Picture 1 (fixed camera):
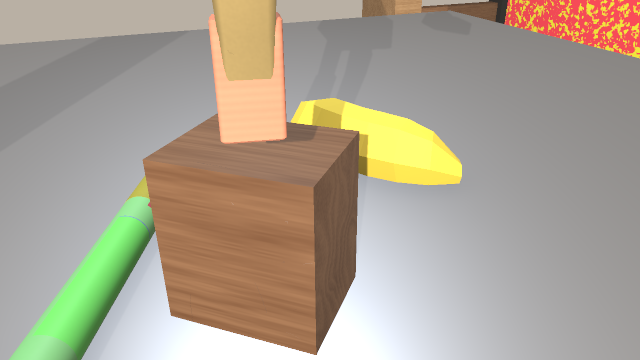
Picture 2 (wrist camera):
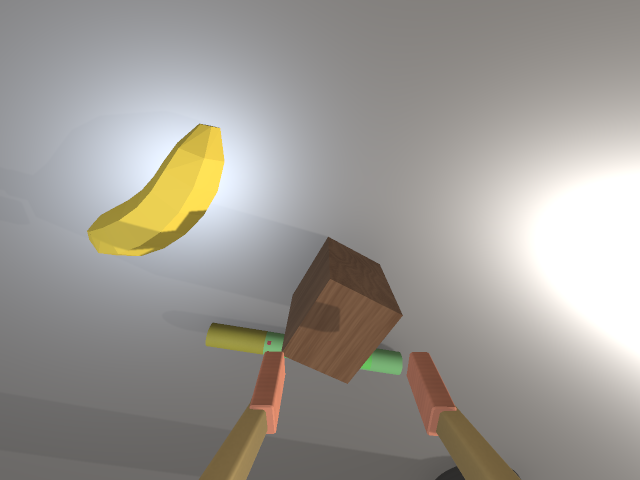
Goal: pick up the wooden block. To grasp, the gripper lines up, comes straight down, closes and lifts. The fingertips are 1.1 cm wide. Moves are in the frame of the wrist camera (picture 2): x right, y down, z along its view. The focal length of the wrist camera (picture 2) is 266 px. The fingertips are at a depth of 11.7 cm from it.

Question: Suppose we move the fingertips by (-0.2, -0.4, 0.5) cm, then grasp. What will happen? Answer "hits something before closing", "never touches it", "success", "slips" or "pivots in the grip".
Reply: never touches it

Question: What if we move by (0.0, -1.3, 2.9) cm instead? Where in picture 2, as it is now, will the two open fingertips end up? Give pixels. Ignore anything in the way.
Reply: (291, 314) and (390, 314)
